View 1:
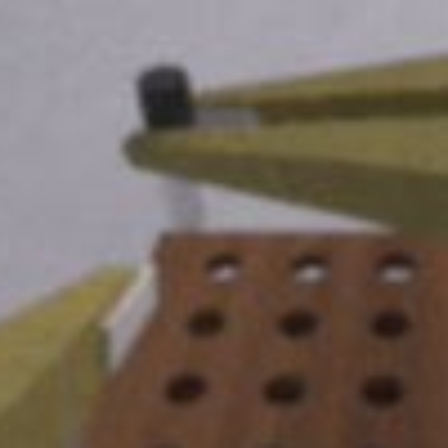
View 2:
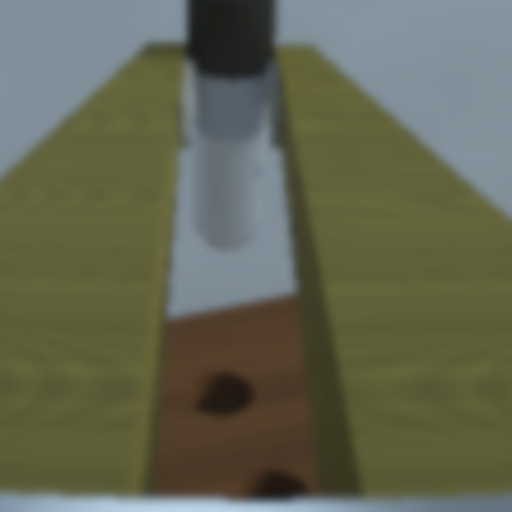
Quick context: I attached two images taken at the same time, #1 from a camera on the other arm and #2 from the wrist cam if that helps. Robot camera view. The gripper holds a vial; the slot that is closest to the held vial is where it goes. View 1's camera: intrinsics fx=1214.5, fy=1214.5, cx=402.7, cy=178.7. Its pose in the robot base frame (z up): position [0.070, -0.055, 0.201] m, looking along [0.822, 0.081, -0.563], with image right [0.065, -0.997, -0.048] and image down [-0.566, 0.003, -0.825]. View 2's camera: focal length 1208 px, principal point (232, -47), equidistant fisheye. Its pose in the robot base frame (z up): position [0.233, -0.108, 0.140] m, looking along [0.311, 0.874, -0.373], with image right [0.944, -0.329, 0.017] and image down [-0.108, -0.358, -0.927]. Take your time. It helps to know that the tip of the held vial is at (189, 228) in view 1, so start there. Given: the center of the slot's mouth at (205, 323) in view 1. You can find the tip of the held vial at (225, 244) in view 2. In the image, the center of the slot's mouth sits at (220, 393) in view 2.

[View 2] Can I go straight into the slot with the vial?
Yes. It's lined up and straight, so guide it straight in.
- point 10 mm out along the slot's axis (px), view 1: (199, 288)
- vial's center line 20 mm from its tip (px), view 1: (175, 150)
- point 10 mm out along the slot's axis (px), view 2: (221, 340)
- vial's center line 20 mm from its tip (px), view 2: (229, 109)
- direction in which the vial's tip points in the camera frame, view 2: [-0.02, 0.93, 0.37]
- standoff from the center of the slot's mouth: 26 mm
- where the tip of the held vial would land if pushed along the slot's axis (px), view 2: (223, 393)
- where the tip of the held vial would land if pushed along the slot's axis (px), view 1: (206, 321)
